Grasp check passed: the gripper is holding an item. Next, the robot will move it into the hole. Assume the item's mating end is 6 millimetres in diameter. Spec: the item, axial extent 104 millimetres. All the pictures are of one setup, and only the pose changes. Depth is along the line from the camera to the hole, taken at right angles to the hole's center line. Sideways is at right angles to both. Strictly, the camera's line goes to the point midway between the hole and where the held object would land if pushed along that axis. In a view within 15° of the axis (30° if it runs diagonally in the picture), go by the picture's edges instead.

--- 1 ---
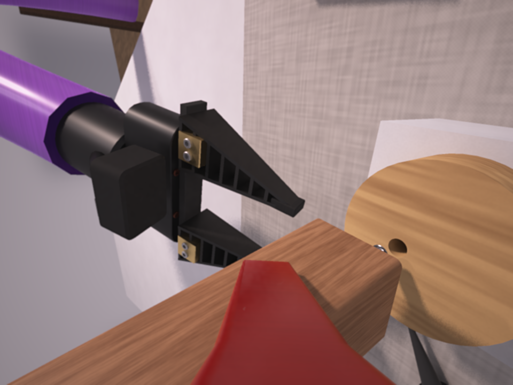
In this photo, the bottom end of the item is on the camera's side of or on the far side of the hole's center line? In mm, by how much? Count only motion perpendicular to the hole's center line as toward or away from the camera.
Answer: 1.8 mm to the far side

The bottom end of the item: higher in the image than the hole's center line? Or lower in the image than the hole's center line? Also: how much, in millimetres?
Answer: 1.3 mm higher

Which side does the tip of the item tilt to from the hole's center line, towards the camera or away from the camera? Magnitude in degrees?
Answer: 5° towards
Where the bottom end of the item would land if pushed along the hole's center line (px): (391, 246)
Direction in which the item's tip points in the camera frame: [0.79, -0.28, 0.54]

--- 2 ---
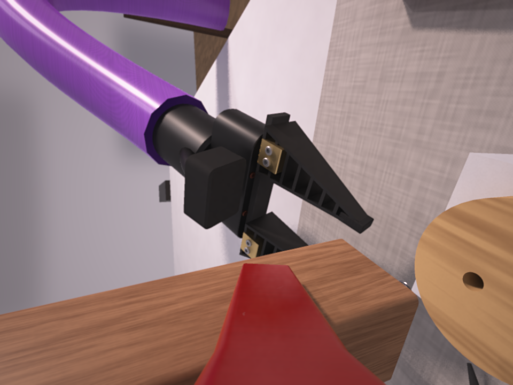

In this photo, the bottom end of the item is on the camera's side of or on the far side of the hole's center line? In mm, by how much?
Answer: 2.6 mm to the far side

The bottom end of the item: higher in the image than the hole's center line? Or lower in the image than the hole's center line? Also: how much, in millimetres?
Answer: 3.1 mm higher

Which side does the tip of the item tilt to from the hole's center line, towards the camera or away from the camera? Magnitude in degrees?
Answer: 2° towards
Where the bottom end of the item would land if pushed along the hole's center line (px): (460, 275)
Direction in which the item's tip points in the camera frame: [0.91, -0.08, 0.41]

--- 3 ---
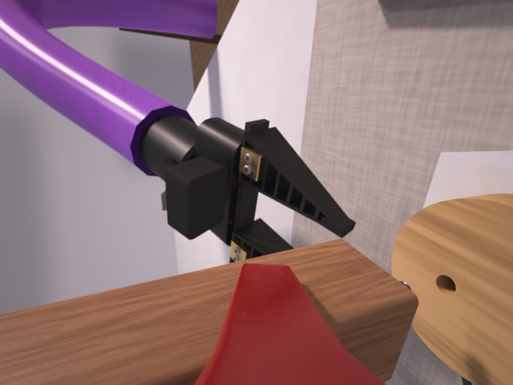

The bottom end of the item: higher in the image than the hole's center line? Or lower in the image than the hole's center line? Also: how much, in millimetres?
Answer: 2.2 mm higher

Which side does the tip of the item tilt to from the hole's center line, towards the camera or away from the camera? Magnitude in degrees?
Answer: 0°
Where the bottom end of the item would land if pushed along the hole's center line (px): (442, 278)
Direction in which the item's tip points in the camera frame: [0.91, -0.08, 0.41]

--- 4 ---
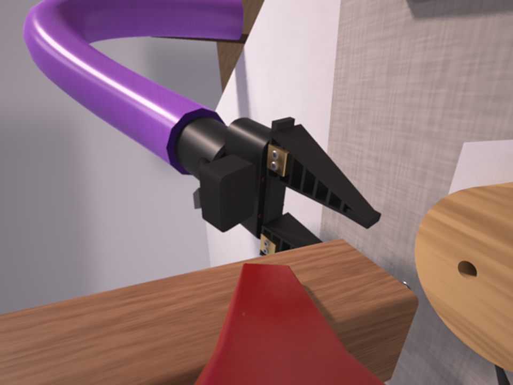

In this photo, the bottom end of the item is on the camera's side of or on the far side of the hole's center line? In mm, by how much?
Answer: 1.0 mm to the camera's side

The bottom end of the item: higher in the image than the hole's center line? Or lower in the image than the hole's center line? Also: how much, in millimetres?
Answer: 1.1 mm lower

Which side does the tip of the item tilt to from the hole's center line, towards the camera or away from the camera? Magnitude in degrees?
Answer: 6° away
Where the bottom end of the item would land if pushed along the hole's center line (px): (471, 272)
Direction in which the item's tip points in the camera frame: [0.91, -0.08, 0.41]

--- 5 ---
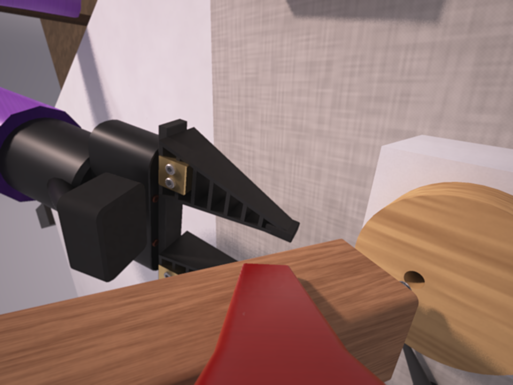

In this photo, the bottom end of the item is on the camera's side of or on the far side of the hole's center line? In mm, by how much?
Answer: 1.8 mm to the camera's side
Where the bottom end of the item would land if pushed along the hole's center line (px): (415, 275)
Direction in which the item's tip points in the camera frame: [0.91, -0.08, 0.41]

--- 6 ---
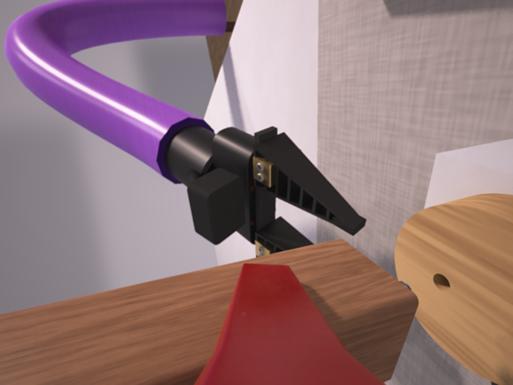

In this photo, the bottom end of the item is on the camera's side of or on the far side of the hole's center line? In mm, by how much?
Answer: 10.0 mm to the camera's side

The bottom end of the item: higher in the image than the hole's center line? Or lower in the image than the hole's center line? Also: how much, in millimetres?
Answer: 1.8 mm higher

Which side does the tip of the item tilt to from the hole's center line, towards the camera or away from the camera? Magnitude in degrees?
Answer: 9° away
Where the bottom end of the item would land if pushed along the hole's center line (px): (459, 269)
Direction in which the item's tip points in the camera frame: [0.91, -0.08, 0.41]

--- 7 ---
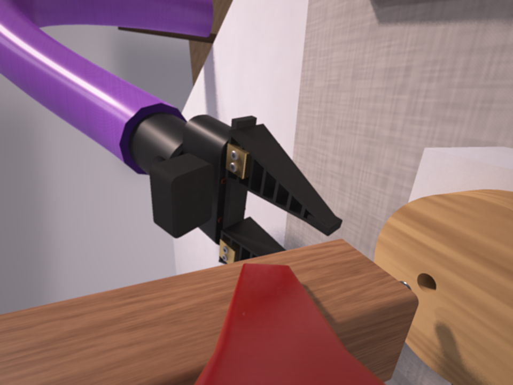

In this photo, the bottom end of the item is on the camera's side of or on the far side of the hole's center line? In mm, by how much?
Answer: 0.0 mm

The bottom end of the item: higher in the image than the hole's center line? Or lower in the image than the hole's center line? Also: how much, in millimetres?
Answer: 0.0 mm

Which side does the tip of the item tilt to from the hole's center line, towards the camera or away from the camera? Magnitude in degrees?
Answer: 0°
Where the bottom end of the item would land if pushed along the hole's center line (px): (426, 283)
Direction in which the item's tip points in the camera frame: [0.91, -0.08, 0.41]
